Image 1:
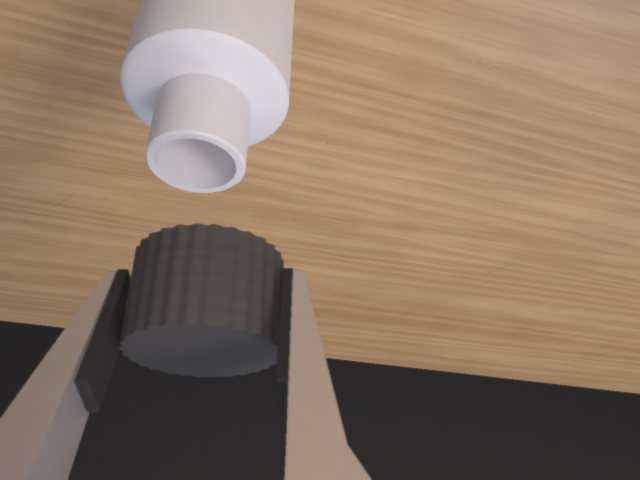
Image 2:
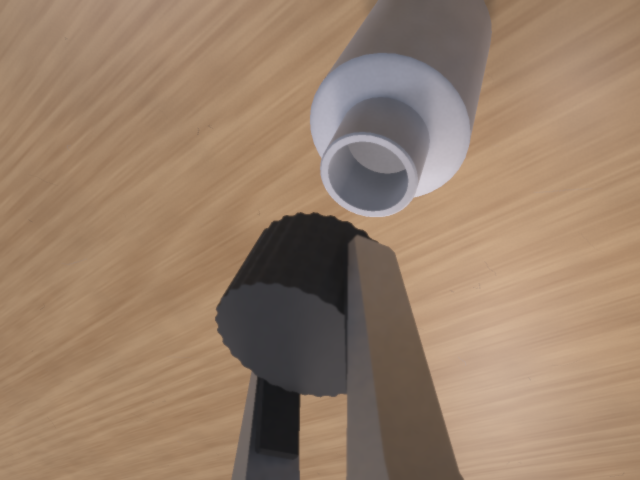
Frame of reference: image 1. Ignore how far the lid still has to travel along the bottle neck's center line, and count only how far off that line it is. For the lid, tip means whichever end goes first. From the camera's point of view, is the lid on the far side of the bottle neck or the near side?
The near side
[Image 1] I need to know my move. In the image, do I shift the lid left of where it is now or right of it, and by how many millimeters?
Left of it, 6.5 mm
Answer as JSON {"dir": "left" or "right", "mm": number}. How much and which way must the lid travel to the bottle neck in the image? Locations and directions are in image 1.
{"dir": "left", "mm": 6.5}
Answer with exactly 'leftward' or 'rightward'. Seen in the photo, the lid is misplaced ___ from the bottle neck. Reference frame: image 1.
rightward
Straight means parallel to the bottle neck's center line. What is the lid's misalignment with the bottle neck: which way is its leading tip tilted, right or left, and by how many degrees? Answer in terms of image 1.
Left, 2 degrees
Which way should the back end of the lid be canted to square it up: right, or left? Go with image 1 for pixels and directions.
It should be canted left.
